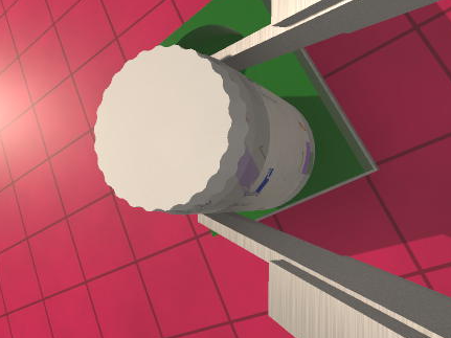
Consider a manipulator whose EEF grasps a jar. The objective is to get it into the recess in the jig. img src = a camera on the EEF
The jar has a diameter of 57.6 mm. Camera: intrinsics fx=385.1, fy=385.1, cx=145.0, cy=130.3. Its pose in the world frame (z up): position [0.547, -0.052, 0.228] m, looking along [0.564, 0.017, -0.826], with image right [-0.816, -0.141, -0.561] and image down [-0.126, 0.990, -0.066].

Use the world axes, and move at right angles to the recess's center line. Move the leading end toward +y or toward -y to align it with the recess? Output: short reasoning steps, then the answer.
Move toward the bottom of the picture ≈ -34.8 mm, along [0.04, 1.00, -0.05]
Move further from the camera ≈ 38.7 mm, along [1.00, -0.04, -0.06]
y: -34.8 × 1.0 + 38.7 × -0.04 = -36.3 mm
So: -y
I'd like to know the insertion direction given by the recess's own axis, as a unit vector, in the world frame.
[-0.06, -0.04, -1.00]
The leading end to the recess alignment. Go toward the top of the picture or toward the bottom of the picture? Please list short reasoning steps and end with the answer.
Leading end at x=255, y=151, recess at x=205, y=78
Gap along the axis ≈ 6.1 mm
Pushed straight in, it lands at x=260, y=151
Its miss has a component of 64.1 px toward the bottom of the picture
Scale that way ≈ 1.84 px/mm
Offset = 64.1 / 1.84 = 34.8 mm
So: up
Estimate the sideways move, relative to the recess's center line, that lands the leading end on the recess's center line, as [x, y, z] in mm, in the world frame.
[37.1, -36.4, -0.6]
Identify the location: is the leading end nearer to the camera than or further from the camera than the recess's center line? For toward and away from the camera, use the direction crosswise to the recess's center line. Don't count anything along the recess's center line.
nearer
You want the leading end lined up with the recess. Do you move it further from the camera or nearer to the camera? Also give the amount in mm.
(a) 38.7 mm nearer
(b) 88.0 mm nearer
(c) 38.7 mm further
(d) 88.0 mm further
c
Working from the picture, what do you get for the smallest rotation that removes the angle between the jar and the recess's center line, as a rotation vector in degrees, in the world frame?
[-6, -1, 0]
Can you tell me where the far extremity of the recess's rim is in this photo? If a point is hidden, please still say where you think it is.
x=162, y=74
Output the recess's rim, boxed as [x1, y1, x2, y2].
[162, 24, 257, 131]
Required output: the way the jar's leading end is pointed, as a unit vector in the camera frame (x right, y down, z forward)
[0.61, 0.14, 0.78]
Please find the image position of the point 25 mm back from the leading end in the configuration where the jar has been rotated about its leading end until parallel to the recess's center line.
x=234, y=152
